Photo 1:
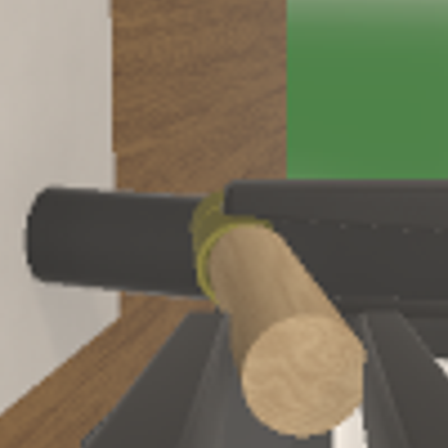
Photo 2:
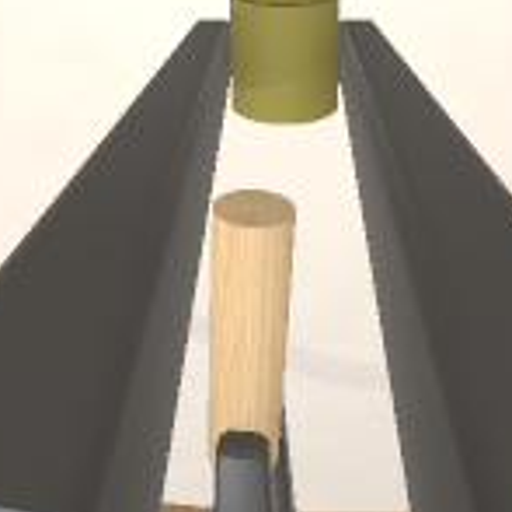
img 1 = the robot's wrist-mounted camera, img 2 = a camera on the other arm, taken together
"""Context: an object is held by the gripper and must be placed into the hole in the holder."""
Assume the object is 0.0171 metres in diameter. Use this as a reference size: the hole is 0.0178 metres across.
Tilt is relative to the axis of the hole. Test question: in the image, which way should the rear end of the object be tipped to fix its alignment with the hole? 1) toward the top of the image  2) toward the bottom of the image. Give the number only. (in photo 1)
2
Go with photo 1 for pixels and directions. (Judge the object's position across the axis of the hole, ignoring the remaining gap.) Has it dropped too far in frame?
No
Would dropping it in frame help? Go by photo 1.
Yes
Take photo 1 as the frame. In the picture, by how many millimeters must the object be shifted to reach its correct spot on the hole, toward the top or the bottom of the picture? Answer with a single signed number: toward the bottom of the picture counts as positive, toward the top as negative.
+6.3 mm
